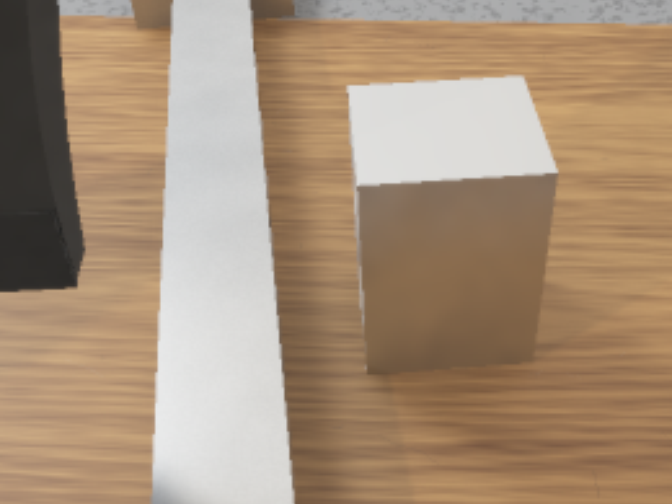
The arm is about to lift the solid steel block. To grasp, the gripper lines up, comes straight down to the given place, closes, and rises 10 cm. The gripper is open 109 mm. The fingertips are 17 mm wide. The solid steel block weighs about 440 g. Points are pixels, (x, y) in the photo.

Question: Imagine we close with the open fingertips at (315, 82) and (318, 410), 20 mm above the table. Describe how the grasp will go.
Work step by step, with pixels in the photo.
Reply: Way in: clear.
The fingers overlap it by 29 mm from their tips.
They only catch its edge, so the first finger pushes it aside.
Answer: A finger catches its edge, and pushes it aside.
